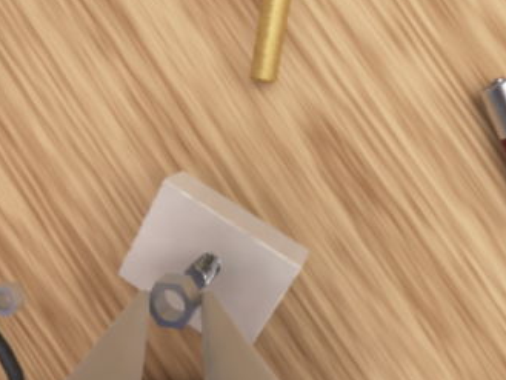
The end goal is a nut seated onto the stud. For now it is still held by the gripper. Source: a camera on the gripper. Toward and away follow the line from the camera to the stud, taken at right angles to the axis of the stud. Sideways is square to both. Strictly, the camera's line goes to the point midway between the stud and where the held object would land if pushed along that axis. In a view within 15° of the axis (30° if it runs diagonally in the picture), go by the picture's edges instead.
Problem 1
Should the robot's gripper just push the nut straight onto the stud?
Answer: Yes. It's lined up and straight, so slide it straight on.
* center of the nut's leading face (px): (179, 295)
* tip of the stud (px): (194, 279)
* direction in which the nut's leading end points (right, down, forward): [0.34, -0.18, 0.92]
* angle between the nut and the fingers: 24 degrees
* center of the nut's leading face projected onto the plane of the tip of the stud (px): (194, 280)
